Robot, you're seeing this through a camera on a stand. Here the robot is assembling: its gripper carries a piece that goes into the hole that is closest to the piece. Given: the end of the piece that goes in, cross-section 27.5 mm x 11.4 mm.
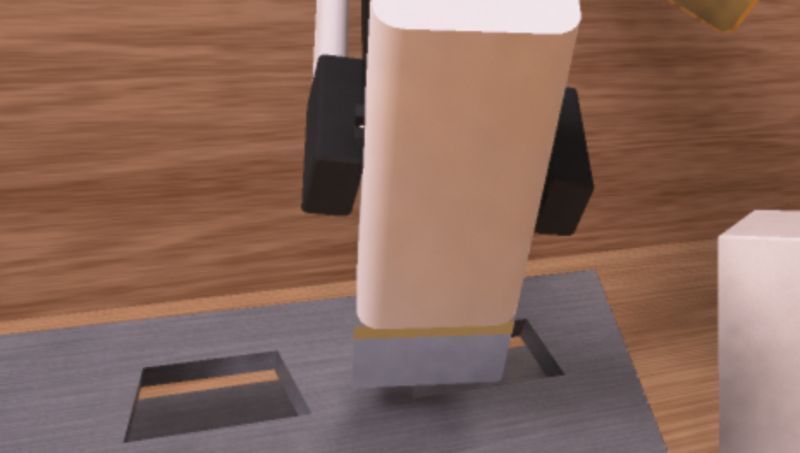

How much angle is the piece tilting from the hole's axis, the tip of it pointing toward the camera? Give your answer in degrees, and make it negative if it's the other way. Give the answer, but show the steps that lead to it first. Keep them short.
If it were straight, the piece would be seen about 36° from end-on
It's seen about 30° from end-on
Its rear end leans 36 - 30 = 6° toward the camera, so its tip points away from the camera
Answer: -6
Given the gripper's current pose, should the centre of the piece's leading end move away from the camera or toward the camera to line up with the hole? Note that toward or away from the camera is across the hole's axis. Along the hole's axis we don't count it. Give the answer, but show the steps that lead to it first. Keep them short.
Tip at (426, 359), hole at (482, 355)
Gap along the axis ≈ 8.7 mm
Pushed straight in, it lands at (418, 385)
Its miss has a component of 47.5 px toward the camera
Scale that way ≈ 4.27 px/mm
Offset = 47.5 / 4.27 = 11.1 mm
Answer: away
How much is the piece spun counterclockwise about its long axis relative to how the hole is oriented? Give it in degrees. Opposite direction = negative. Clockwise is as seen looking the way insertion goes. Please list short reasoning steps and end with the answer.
Across its tip, its midline runs from (357, 361) to (493, 356)
Matched to the hole, that would run from (358, 373) to (491, 345)
So it's rolled about 11° clockwise
Answer: -11
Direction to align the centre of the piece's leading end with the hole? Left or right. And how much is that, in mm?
right, 10.0 mm
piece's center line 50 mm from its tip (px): (447, 200)
